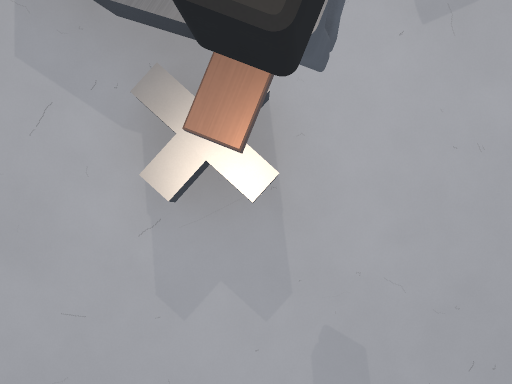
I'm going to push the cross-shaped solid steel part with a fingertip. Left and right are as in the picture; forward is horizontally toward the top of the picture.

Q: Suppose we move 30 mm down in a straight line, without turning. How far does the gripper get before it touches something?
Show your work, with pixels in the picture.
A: Path of the gripper's tip: (307, 45) to (303, 60)
Height above the table: 68 mm to 39 mm
Nothing is in the way.
Answer: All the way
